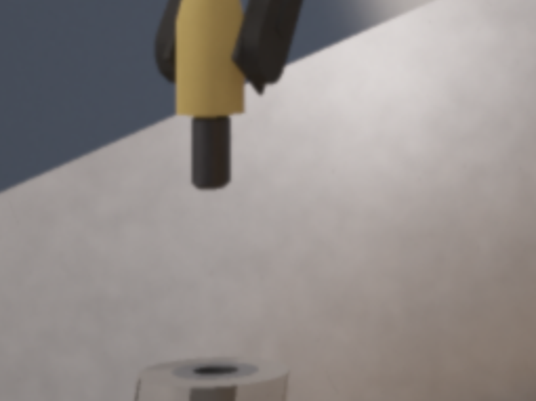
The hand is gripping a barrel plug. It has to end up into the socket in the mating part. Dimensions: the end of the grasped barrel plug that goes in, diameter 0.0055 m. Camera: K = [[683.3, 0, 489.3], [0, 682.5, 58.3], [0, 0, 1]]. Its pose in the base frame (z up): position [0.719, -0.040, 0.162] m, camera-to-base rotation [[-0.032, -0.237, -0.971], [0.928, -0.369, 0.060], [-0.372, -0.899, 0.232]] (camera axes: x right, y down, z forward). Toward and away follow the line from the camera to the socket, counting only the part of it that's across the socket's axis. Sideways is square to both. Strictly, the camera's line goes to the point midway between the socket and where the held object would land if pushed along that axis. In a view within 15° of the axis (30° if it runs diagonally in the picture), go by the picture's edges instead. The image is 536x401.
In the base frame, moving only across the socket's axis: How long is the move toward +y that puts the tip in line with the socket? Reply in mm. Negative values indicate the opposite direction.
3.7
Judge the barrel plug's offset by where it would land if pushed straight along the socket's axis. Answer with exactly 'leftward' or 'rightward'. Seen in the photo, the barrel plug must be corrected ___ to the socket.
rightward
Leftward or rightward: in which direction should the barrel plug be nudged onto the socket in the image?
Rightward
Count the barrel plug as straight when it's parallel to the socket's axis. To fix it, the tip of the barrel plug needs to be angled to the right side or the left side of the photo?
It needs to be angled to the left side.
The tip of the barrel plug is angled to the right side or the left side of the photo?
It is angled to the right side.
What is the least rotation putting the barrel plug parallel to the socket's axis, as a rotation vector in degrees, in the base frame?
[-1, -13, 6]
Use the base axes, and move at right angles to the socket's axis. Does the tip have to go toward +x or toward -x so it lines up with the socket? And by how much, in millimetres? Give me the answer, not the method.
0.3 mm +x
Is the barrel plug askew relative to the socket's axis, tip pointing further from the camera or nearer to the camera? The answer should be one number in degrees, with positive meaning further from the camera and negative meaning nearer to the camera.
12.9
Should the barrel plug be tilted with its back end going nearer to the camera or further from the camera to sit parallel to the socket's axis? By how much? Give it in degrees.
12.9° further
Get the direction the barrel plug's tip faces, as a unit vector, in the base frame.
[-0.25, -0.38, -0.89]
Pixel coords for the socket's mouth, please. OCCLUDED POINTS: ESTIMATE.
(216, 370)
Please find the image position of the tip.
(211, 187)
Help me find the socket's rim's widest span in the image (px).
46
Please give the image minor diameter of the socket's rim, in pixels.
9
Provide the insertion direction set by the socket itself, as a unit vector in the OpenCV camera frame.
[-0.03, 0.97, -0.24]
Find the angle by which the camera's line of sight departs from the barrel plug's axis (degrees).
79.3
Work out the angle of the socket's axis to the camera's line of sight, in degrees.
79.1
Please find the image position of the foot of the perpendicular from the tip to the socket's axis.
(237, 188)
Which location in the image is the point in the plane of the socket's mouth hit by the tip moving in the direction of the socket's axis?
(188, 369)
